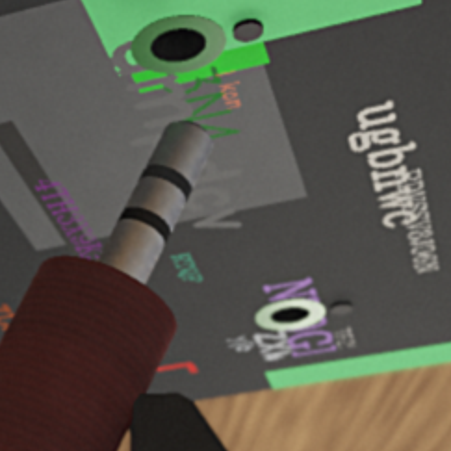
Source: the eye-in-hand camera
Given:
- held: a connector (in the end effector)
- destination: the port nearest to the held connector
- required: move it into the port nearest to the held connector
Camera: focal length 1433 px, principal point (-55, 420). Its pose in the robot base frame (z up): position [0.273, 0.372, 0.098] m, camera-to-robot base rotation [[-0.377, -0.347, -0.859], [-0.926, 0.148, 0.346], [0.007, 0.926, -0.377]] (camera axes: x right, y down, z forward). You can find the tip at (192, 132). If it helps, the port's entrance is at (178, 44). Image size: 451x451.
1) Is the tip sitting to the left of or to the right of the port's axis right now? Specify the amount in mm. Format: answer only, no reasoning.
0 mm
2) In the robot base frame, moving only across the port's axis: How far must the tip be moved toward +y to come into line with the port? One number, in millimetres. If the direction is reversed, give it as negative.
0
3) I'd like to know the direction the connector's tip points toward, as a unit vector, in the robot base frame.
[-0.14, -0.44, -0.89]
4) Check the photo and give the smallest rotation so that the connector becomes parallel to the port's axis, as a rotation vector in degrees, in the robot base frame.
[26, -8, 0]
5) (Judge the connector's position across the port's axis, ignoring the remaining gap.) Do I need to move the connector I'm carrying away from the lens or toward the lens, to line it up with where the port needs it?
I need to move it toward the lens.
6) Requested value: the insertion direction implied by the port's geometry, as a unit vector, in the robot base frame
[0.00, 0.00, -1.00]
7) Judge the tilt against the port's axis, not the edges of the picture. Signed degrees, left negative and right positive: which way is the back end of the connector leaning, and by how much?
-26.9°
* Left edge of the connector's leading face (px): (175, 127)
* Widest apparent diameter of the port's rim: 57 px
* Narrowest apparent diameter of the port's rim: 34 px
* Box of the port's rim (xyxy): [150, 27, 206, 61]
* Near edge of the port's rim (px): (176, 27)
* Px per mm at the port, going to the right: 15.1
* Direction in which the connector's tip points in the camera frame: [0.45, -0.84, 0.30]
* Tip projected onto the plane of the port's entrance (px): (187, 70)
